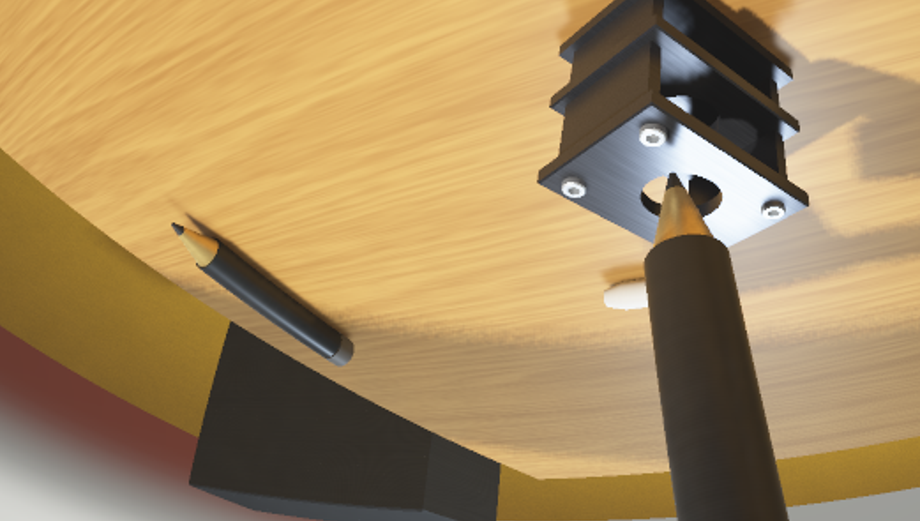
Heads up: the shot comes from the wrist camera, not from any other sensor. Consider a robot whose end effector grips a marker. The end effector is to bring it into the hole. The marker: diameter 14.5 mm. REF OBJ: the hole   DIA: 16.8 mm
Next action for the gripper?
Swing the marker's tail end 7.2 degrees left and 7.9 degrees away from the camera, pivoting on its leading end. Shift the marker 2 mm right and 13 mm away from the camera. Then guide it straight in.
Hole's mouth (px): (681, 198)
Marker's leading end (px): (672, 174)
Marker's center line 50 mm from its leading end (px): (714, 420)
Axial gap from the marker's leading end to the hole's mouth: 4 mm
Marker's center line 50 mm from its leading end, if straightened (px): (670, 439)
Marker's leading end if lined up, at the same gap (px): (681, 212)
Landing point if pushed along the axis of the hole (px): (672, 159)
